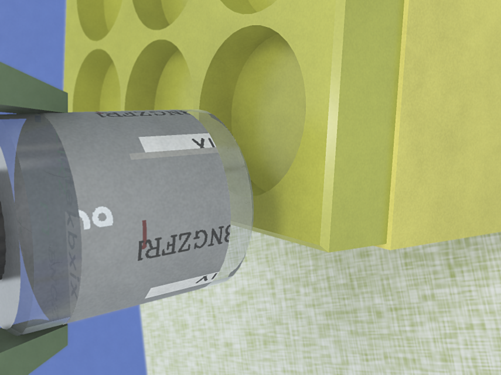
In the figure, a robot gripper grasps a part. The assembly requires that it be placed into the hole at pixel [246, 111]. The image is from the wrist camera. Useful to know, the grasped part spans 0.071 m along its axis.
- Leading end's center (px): (205, 196)
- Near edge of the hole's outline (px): (305, 107)
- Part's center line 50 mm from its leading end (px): (29, 220)
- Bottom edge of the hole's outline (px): (244, 196)
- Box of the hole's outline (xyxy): [198, 25, 305, 196]
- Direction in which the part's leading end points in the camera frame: [0.77, -0.08, 0.63]
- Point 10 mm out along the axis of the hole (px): (220, 109)
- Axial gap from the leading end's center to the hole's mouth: 16 mm
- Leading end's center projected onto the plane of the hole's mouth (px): (248, 194)
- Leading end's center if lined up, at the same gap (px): (203, 108)
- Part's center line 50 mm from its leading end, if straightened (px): (32, 204)
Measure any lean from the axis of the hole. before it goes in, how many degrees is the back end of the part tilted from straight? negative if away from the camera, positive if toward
-2°
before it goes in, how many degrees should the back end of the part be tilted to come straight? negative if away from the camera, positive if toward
+2°
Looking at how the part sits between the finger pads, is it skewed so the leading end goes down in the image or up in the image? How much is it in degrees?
Up, 5°
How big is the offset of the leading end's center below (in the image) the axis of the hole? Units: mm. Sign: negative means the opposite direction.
27
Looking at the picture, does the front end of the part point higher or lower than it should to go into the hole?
higher
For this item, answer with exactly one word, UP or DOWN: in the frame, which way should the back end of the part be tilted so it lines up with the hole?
UP
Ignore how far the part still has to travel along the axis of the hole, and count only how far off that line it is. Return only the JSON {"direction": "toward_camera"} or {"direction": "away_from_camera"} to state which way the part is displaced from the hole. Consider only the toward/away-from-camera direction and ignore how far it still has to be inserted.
{"direction": "toward_camera"}
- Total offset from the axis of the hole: 27 mm
